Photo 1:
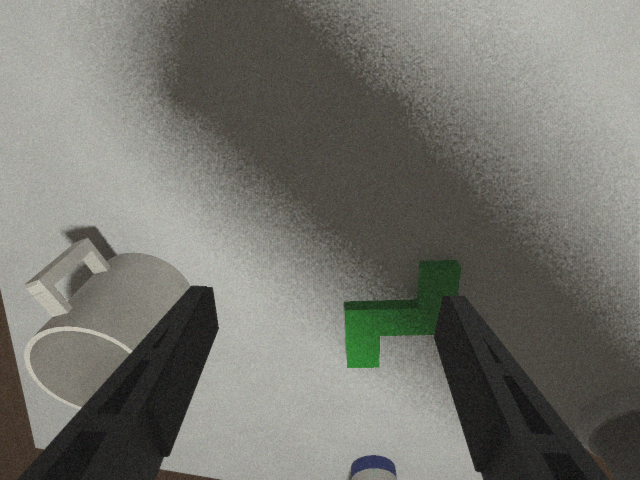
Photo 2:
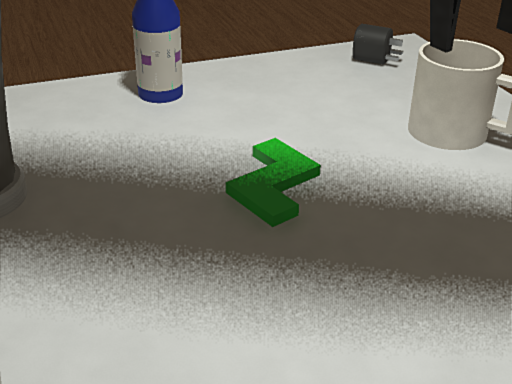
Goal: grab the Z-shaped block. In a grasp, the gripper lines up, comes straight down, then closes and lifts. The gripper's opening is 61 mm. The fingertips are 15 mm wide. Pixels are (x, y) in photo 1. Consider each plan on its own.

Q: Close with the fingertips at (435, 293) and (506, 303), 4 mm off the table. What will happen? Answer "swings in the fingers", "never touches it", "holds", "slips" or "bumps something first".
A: bumps something first

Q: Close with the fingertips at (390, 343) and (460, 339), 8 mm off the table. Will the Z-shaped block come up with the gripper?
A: No.

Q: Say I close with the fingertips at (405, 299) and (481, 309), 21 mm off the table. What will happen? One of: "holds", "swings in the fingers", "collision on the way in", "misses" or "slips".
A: misses

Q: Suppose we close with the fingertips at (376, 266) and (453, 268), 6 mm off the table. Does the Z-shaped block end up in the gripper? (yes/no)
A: no
